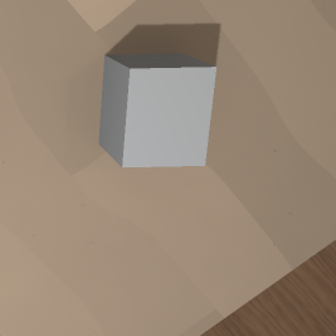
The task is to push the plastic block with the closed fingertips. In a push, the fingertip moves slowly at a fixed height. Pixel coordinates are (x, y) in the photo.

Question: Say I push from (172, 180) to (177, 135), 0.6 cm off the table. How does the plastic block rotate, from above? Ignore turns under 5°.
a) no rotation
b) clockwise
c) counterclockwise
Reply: c
